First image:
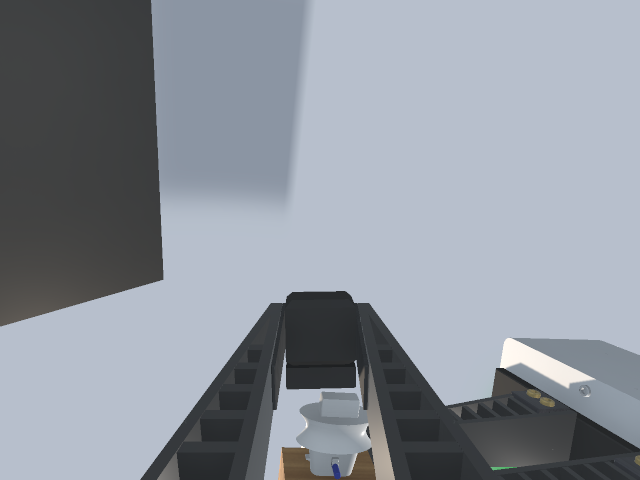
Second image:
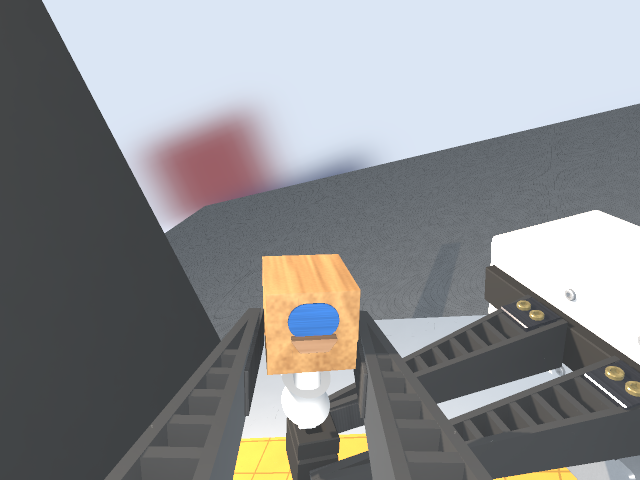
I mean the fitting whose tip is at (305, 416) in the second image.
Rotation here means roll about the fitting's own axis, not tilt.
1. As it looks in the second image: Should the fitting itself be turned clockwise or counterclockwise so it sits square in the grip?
Clockwise
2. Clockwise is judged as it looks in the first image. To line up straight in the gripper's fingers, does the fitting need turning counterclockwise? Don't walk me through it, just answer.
Yes
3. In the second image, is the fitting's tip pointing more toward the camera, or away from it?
Away
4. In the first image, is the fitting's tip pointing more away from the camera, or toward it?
Toward
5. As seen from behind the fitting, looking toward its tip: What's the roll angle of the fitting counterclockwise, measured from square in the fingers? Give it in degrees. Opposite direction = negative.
7.9
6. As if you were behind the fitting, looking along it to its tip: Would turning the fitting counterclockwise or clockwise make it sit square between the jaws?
Clockwise
